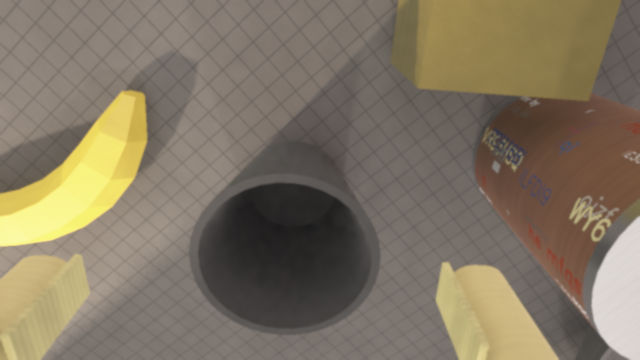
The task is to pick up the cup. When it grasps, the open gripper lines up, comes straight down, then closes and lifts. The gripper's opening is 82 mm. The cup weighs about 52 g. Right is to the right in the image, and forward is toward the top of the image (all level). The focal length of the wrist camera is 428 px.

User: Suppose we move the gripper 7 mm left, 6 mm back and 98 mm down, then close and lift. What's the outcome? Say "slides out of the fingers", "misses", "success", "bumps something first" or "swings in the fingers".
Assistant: slides out of the fingers

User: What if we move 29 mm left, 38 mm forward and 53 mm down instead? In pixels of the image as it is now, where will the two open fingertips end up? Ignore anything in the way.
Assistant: (47, 69) and (313, 77)

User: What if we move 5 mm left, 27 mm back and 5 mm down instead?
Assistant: (100, 344) and (405, 349)

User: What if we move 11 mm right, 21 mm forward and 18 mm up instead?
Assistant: (74, 234) and (539, 245)

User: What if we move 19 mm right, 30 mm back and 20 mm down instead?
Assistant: (205, 316) and (473, 321)
